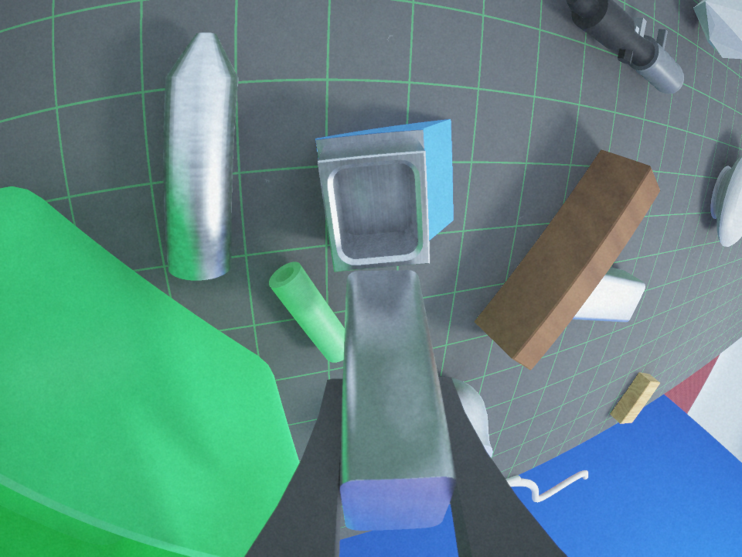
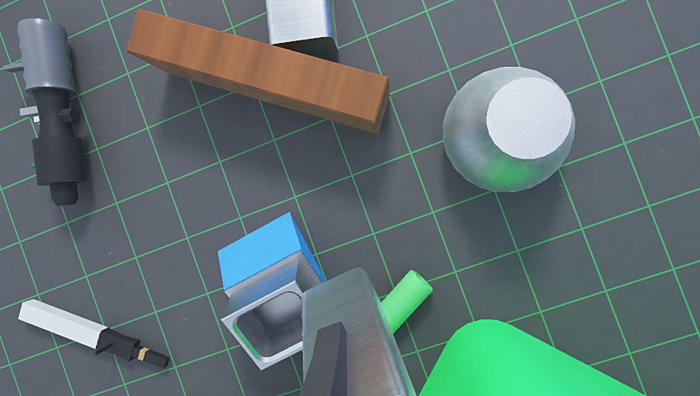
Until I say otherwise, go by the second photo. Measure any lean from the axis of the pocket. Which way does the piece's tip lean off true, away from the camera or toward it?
Away

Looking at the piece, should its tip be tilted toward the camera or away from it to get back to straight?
toward

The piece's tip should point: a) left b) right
b

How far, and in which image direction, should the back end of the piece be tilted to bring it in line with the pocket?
4.0° to the left

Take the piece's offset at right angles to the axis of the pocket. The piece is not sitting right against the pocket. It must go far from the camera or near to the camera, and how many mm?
Far from the camera, by 13.7 mm.

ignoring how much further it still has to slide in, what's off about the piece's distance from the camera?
it's too close

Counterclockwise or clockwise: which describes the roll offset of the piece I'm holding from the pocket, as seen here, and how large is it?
Clockwise, 5.1°.

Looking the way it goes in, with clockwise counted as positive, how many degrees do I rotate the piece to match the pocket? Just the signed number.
-5.1

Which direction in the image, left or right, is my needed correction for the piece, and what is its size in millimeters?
Left, 21.4 mm

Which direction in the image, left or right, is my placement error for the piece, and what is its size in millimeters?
Right, 21.4 mm

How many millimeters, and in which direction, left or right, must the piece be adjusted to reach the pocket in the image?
21.4 mm, left
